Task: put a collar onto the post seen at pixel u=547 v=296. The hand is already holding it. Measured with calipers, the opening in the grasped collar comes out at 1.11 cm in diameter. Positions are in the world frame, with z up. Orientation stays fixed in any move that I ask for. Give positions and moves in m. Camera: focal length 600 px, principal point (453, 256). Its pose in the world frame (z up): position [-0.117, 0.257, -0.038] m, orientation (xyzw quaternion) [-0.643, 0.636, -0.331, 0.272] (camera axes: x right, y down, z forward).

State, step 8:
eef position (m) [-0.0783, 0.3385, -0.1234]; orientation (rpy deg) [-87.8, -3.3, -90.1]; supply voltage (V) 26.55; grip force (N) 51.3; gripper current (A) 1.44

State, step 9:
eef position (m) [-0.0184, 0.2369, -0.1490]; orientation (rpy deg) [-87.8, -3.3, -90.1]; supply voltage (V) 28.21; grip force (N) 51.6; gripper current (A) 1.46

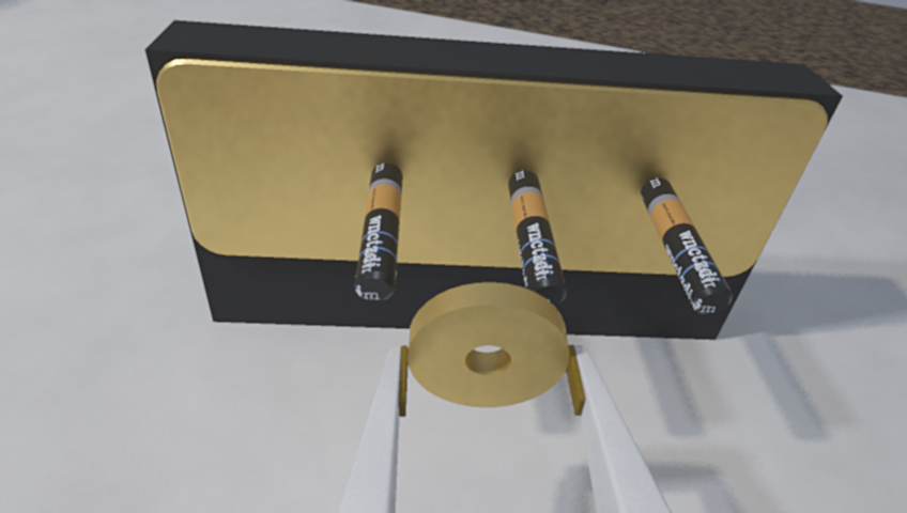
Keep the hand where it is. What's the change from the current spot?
[0.0000, 0.0000, 0.0000]

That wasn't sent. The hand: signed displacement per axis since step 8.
[0.0599, -0.1016, -0.0256]
